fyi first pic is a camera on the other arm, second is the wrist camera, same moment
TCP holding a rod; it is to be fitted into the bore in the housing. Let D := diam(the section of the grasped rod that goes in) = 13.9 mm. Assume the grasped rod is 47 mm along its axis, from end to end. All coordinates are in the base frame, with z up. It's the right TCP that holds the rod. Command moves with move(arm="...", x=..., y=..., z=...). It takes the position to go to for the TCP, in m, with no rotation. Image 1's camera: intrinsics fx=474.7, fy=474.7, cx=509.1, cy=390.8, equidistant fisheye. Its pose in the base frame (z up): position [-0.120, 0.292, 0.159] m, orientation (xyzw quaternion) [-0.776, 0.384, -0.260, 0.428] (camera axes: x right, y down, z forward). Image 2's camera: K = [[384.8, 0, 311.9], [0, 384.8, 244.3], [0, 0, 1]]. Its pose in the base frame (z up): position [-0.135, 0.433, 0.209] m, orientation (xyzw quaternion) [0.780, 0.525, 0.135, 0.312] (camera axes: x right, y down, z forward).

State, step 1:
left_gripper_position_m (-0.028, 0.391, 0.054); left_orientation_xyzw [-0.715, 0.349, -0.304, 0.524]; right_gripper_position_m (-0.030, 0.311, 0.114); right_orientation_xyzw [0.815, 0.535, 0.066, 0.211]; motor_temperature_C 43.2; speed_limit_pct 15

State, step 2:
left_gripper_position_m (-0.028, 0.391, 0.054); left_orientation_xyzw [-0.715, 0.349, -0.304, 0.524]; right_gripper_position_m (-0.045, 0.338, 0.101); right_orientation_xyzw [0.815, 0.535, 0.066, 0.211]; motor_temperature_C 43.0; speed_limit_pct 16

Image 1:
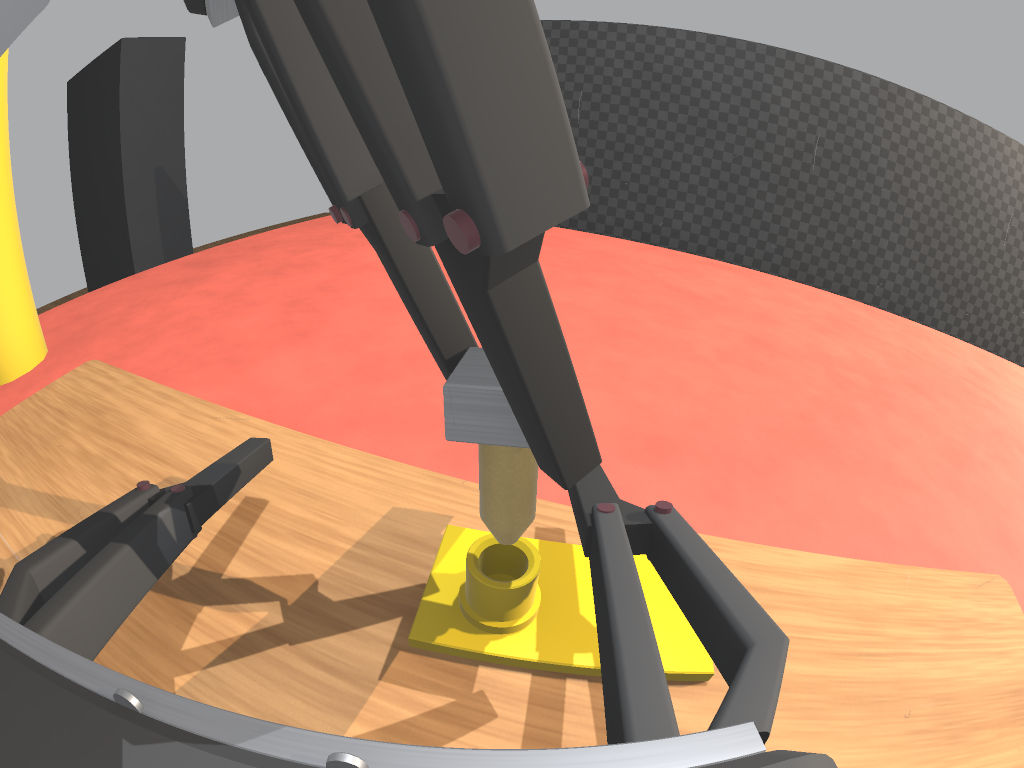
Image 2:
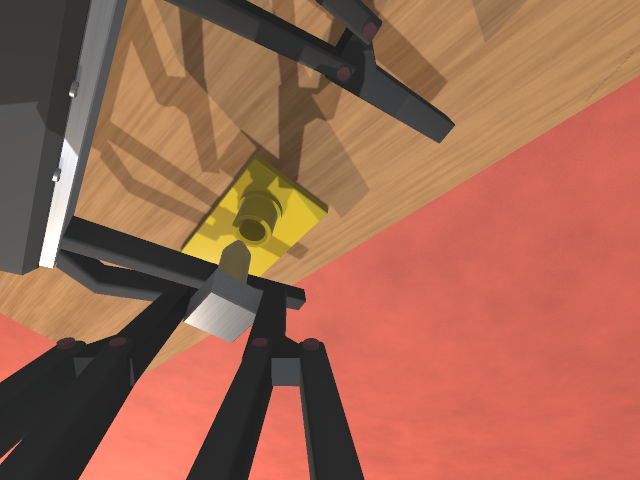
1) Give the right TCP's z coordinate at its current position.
0.101
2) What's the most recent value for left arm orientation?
[-0.715, 0.349, -0.304, 0.524]
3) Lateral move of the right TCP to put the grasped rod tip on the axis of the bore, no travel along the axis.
move(arm="right", x=-0.042, y=0.340, z=0.101)
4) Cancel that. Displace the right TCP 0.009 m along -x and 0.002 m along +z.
move(arm="right", x=-0.054, y=0.338, z=0.103)
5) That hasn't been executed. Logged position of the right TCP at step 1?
(-0.030, 0.311, 0.114)
